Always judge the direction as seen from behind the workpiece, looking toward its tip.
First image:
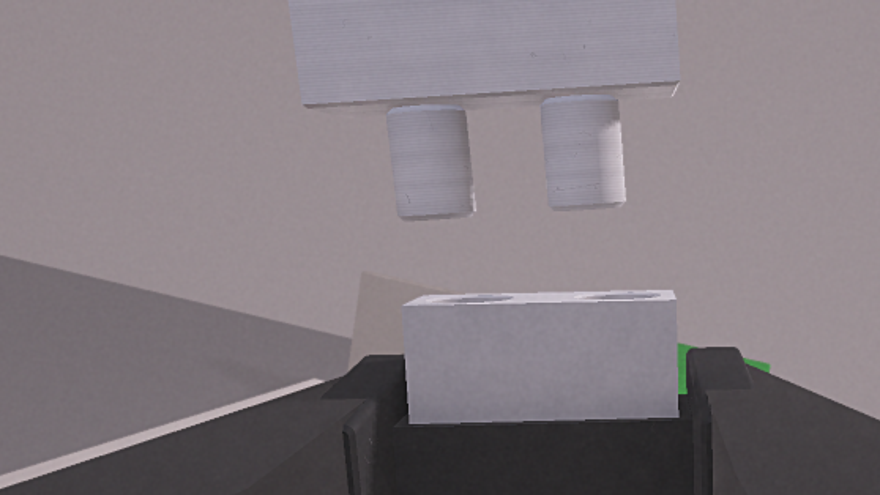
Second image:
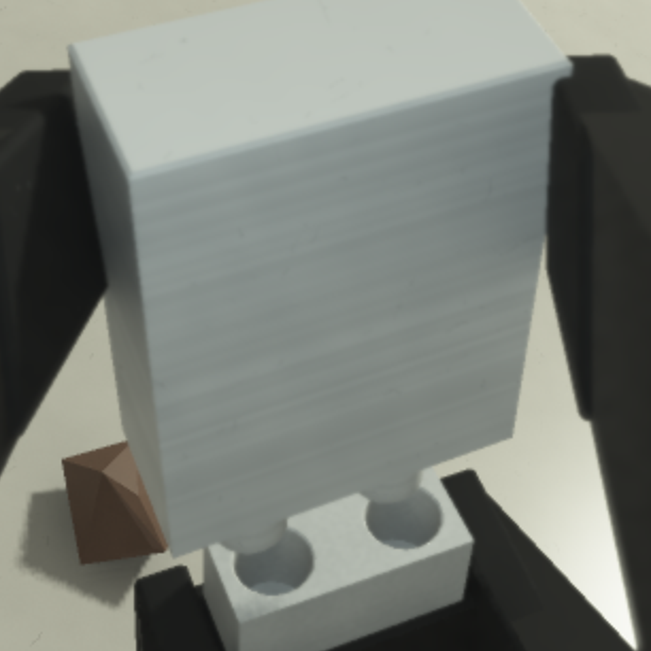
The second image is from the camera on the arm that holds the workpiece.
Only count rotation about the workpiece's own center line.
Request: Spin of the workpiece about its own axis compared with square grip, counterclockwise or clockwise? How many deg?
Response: Counterclockwise, 24°

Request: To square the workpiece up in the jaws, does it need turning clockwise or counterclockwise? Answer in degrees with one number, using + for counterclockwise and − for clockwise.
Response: -24
